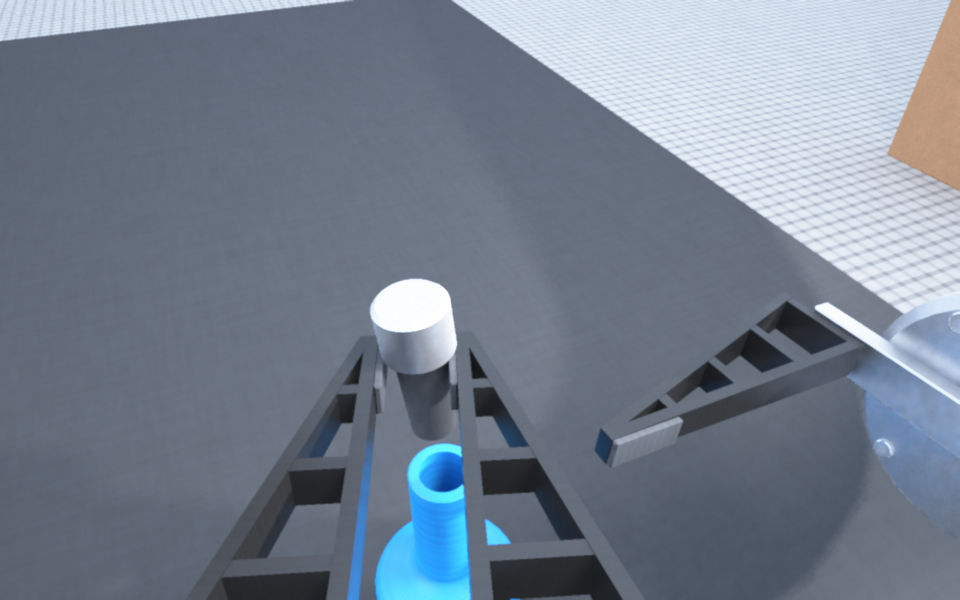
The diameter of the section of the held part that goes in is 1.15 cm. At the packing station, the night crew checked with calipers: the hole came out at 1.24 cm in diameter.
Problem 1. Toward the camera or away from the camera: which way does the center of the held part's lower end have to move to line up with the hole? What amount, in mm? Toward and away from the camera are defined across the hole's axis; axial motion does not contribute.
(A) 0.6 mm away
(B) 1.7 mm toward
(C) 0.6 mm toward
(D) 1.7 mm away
B
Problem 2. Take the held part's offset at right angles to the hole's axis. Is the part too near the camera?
No
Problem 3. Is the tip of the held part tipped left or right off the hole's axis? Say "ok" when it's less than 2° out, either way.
Right
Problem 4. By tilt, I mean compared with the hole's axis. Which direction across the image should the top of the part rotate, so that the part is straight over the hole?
Right
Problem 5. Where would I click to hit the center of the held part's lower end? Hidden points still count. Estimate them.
[434, 422]
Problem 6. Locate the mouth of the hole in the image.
[443, 471]
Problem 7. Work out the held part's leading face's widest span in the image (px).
46 px
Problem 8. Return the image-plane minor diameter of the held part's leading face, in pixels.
34 px
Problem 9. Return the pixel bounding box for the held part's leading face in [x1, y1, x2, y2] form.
[411, 405, 456, 440]
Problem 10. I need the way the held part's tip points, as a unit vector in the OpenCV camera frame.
[0.09, 0.77, 0.63]
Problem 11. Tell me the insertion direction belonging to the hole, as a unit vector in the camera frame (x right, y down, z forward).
[0.00, 0.78, 0.63]
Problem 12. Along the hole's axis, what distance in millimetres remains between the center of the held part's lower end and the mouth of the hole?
16.4 mm
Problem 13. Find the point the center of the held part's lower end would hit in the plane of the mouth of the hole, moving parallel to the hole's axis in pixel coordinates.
[436, 466]
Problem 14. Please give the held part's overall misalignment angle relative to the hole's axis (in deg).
5°
